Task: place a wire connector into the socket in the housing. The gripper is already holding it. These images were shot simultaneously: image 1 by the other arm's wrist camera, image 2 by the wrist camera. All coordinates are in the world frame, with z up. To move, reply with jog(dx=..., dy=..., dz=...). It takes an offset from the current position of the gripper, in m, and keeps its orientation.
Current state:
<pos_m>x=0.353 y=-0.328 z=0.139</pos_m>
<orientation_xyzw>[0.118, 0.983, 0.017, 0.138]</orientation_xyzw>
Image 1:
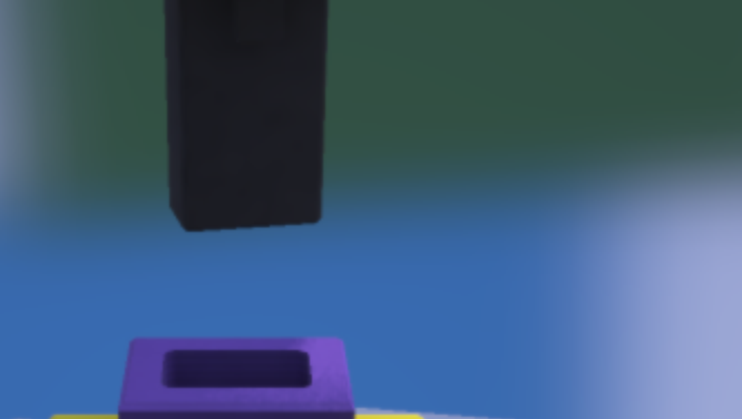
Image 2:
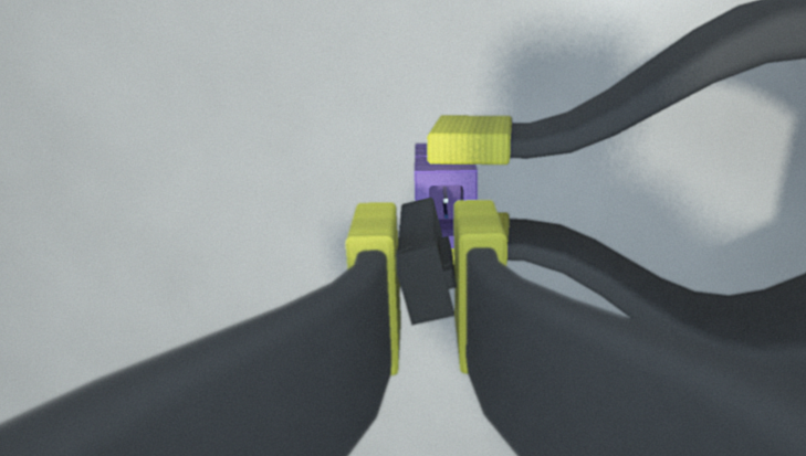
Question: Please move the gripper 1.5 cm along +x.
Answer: jog(dx=0.015, dy=0.000, dz=0.000)
